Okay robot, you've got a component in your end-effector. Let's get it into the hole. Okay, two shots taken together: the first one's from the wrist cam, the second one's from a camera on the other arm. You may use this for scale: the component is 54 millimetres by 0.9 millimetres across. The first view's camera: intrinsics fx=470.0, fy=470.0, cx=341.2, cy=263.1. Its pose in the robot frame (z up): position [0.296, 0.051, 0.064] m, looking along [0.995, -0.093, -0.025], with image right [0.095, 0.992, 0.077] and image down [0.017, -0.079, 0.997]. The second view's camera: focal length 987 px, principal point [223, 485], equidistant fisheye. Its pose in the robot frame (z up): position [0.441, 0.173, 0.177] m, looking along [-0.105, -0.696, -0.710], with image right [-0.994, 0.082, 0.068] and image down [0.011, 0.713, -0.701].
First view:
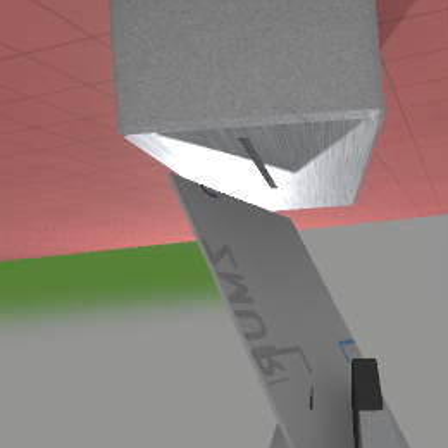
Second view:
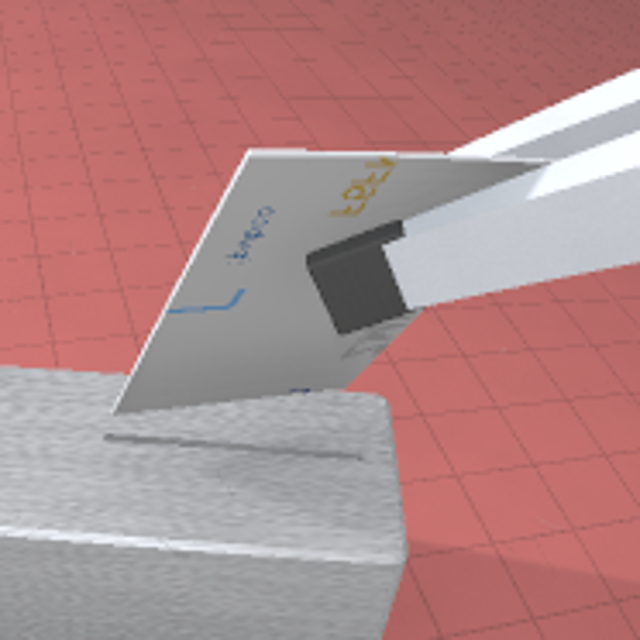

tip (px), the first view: [240, 200]
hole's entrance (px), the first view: [262, 168]
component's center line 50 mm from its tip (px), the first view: [325, 372]
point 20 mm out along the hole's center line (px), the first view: [267, 244]
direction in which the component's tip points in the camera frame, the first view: [-0.46, -0.85, 0.27]
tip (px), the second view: [233, 399]
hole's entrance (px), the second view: [233, 446]
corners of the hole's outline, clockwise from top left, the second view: [105, 433], [361, 453], [361, 460], [104, 440]
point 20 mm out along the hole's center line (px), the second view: [241, 373]
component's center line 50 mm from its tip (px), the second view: [325, 280]
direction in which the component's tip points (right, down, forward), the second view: [-0.30, 0.33, 0.89]
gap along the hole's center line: 7.8 mm
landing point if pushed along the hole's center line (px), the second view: [230, 426]
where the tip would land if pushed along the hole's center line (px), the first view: [238, 171]
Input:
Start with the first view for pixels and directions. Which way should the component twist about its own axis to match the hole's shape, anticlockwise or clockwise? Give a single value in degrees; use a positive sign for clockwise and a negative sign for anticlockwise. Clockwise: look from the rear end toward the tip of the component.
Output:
22
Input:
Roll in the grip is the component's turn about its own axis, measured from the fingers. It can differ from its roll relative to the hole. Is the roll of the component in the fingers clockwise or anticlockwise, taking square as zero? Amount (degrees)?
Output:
anticlockwise, 26°
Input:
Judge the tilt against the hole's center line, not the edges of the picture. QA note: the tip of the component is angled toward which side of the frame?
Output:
Left
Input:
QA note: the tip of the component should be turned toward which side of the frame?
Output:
Right
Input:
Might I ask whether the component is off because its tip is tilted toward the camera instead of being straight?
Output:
No
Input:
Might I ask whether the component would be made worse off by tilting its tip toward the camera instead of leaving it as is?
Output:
No
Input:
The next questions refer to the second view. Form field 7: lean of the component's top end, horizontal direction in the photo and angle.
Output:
Right, 16°
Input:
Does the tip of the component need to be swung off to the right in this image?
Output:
Yes.
